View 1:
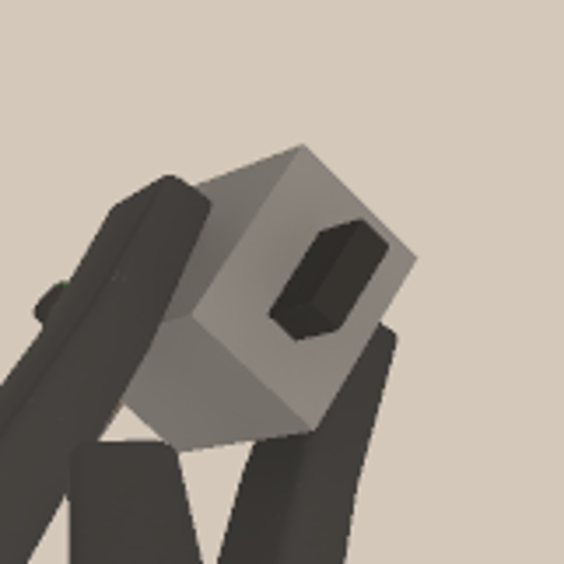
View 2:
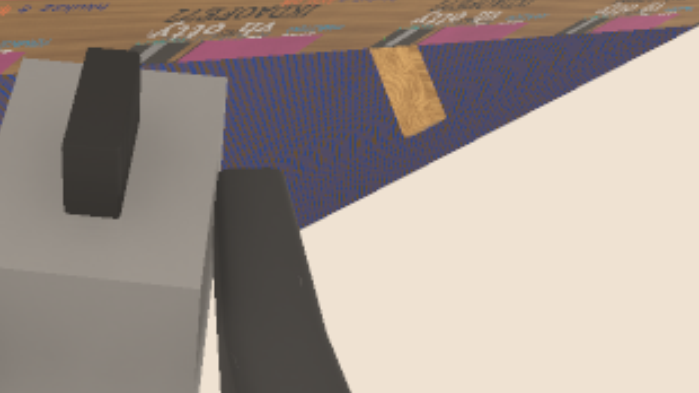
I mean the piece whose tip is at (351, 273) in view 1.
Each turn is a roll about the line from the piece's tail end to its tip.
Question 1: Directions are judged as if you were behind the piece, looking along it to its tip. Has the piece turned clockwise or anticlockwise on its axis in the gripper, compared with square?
anticlockwise
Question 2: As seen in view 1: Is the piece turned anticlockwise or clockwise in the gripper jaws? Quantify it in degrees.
clockwise, 8 deg
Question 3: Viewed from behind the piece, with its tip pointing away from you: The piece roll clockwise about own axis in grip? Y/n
no
